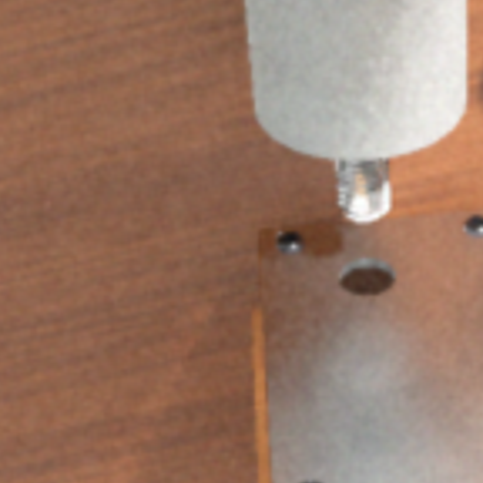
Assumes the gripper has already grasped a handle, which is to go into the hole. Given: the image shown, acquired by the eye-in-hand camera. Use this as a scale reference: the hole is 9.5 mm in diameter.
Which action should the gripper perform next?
It's lined up and straight, so push it straight in.
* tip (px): (364, 205)
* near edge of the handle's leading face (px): (364, 220)
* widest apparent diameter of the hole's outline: 58 px
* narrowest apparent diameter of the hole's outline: 37 px
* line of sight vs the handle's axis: 53°
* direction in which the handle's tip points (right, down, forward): [0.05, 0.79, 0.61]
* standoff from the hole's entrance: 1.46 cm
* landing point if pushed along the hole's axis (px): (367, 276)
